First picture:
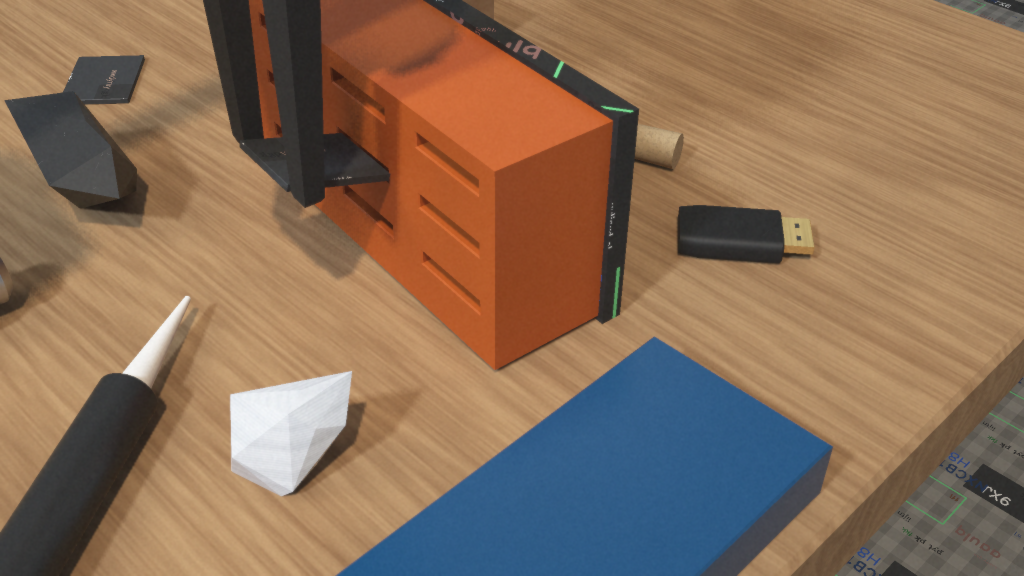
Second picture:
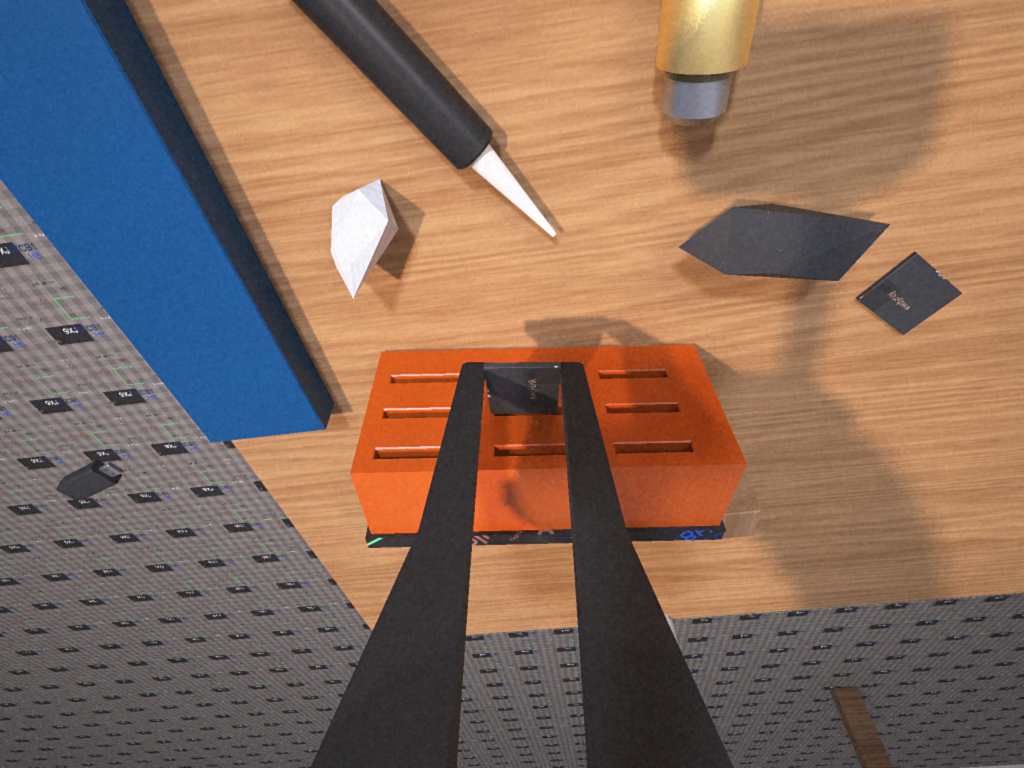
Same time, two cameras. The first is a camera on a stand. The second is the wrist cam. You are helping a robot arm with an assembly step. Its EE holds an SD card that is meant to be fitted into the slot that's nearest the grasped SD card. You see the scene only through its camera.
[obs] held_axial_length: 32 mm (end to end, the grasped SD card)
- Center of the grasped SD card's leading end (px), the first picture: (365, 156)
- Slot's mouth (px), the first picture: (362, 154)
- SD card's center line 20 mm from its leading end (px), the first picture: (302, 161)
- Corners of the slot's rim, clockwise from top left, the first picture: (336, 127), (387, 169), (388, 182), (338, 140)
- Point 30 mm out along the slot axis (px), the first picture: (264, 192)
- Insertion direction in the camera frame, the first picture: [0.79, -0.39, 0.47]
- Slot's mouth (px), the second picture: (531, 410)
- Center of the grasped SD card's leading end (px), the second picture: (523, 411)
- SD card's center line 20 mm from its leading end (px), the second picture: (522, 383)
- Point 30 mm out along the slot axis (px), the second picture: (532, 345)
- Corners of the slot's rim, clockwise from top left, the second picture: (495, 407), (566, 405), (567, 413), (495, 415)
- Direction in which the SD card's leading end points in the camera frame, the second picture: [0.04, 0.49, 0.87]
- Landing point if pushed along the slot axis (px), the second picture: (523, 412)
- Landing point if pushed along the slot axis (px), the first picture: (367, 155)
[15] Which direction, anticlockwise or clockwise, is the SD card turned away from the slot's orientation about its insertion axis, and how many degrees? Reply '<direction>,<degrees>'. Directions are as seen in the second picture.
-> clockwise,2
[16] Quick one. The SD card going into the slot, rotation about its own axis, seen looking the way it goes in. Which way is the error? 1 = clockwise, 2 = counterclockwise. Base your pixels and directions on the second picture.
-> 1
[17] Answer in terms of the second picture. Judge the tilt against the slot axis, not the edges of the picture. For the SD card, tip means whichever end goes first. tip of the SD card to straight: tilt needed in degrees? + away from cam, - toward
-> -18°
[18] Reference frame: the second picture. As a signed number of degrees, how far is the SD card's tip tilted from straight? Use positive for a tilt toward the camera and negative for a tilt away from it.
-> -18°
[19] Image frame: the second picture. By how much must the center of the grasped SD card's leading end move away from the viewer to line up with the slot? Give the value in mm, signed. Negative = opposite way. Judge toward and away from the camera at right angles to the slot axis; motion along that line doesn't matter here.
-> +1.1
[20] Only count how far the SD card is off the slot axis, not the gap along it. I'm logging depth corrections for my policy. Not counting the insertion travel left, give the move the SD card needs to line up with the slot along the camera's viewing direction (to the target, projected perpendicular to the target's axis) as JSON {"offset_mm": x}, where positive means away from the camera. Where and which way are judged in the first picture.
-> {"offset_mm": 2.7}
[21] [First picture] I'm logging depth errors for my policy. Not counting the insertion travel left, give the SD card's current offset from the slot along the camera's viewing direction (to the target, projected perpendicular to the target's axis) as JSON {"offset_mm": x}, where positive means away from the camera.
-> {"offset_mm": -2.7}
